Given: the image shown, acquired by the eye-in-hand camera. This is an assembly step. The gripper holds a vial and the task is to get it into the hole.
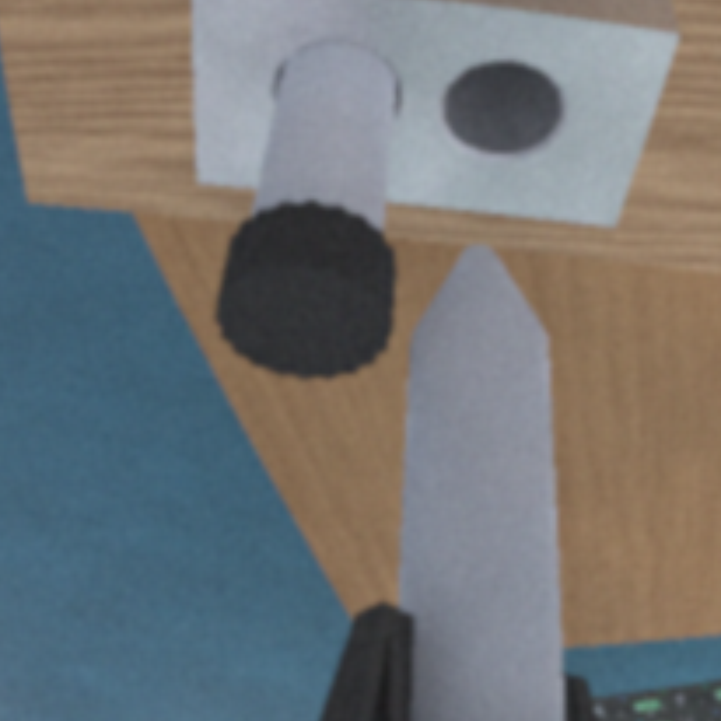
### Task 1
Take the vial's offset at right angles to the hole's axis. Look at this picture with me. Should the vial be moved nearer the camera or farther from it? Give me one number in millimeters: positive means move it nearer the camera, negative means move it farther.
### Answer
+4.0 mm
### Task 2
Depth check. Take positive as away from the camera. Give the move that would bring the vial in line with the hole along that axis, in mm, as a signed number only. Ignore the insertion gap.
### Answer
-4.0
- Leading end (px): (479, 255)
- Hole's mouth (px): (502, 112)
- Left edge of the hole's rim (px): (442, 113)
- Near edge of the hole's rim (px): (502, 64)
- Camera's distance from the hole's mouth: 17.6 cm
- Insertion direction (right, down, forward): [0.00, -0.77, 0.64]
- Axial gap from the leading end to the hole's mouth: 28.3 mm
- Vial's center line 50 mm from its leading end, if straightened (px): (479, 563)
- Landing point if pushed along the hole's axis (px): (479, 131)
